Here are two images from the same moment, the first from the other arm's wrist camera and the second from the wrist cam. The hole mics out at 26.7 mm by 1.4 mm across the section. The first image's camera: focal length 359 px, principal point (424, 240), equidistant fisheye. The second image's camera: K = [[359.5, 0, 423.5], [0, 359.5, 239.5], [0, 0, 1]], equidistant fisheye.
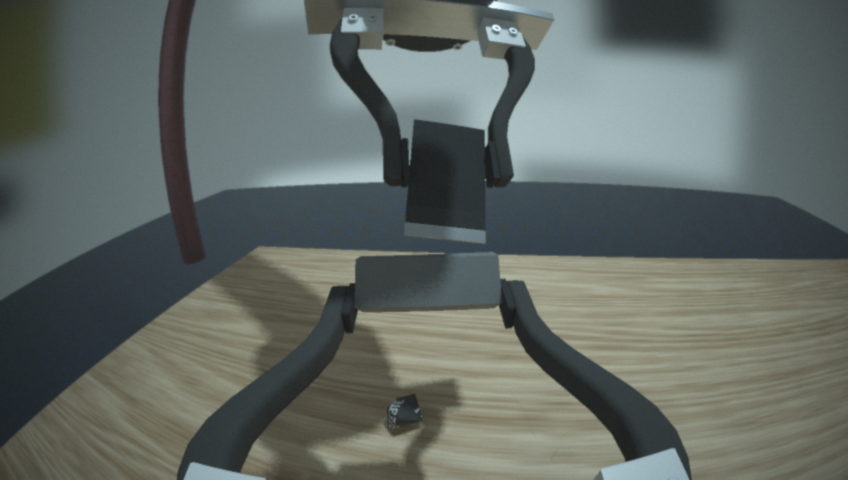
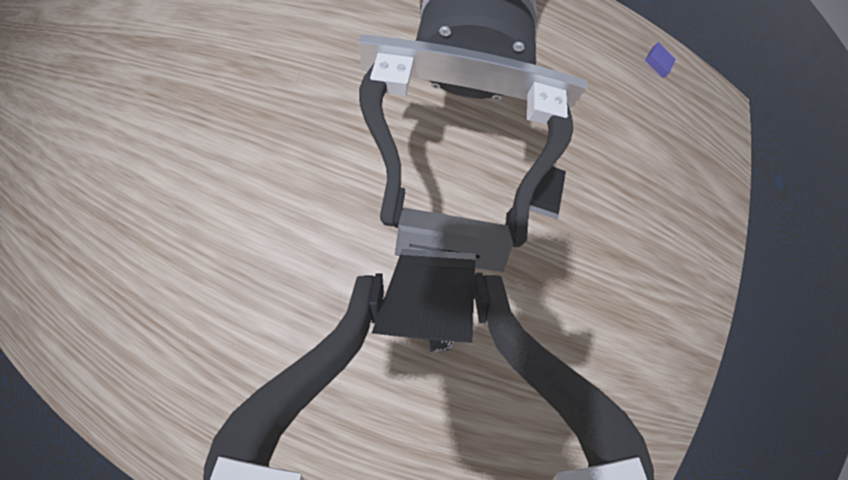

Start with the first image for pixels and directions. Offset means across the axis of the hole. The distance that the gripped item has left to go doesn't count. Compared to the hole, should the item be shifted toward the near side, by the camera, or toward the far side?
Toward the far side, 2.8 mm.

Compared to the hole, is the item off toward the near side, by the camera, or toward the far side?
Toward the near side, 2.8 mm.

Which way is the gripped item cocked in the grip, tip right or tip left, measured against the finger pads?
Left

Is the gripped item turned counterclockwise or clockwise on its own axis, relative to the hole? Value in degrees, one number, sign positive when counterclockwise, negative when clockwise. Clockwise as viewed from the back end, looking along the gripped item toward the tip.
10

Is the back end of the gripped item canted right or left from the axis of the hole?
Right

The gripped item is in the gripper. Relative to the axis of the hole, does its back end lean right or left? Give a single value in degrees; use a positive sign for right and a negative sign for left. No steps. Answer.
5

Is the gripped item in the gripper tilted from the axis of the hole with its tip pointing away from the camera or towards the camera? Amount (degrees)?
Away, 1°

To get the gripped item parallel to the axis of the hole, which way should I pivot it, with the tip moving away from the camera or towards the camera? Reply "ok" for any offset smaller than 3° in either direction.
ok
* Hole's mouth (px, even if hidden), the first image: (436, 258)
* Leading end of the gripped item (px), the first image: (445, 239)
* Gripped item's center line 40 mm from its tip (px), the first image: (449, 131)
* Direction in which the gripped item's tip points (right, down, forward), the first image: [-0.06, 0.96, -0.27]
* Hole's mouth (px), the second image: (445, 251)
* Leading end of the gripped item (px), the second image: (438, 252)
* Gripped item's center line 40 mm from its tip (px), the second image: (422, 329)
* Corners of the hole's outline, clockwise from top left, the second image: (410, 244), (480, 255), (479, 258), (409, 247)
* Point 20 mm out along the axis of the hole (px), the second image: (444, 285)
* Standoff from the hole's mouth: 5.6 mm
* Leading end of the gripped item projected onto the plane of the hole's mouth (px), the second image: (438, 243)
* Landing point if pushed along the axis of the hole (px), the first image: (446, 256)
